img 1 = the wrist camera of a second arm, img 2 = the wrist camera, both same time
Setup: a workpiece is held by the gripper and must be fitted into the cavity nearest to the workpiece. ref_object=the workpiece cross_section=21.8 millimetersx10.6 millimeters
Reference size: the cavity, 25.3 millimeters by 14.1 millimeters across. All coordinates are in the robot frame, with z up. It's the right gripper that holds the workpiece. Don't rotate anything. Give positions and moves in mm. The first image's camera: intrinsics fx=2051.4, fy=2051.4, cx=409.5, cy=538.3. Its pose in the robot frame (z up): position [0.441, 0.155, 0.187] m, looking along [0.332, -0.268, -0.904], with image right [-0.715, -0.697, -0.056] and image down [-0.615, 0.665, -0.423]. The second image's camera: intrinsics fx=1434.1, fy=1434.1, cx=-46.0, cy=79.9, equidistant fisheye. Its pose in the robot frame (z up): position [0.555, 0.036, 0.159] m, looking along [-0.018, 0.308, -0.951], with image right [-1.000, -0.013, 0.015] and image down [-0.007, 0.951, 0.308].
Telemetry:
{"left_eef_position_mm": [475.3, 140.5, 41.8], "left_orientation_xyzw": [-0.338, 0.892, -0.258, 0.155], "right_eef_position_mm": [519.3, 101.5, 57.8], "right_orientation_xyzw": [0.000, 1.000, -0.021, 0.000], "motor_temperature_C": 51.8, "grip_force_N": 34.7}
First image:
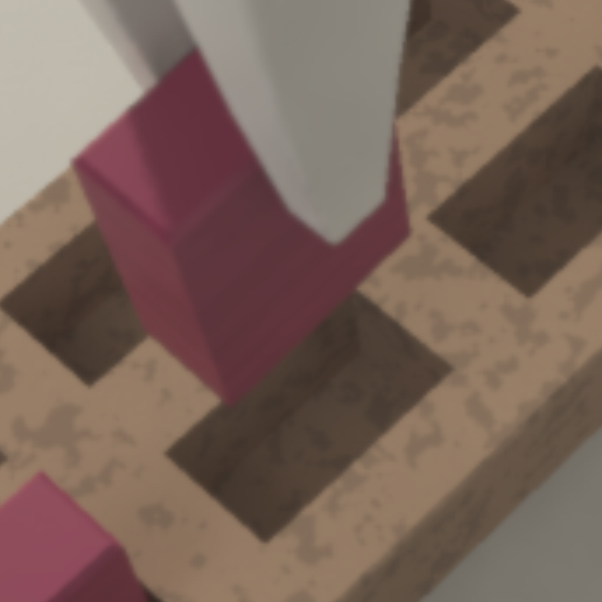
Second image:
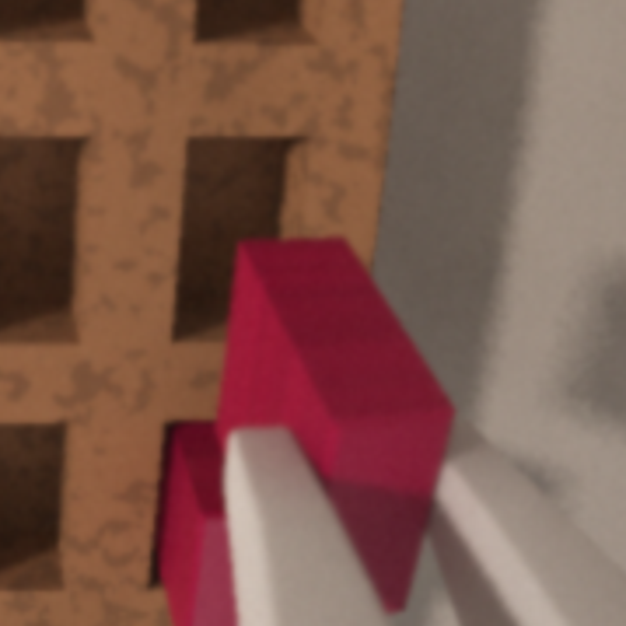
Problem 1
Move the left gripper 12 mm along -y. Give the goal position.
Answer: [475.3, 128.5, 41.8]
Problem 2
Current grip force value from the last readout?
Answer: 34.7 N
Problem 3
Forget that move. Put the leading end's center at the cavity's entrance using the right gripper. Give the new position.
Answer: [518.7, 101.5, 36.3]
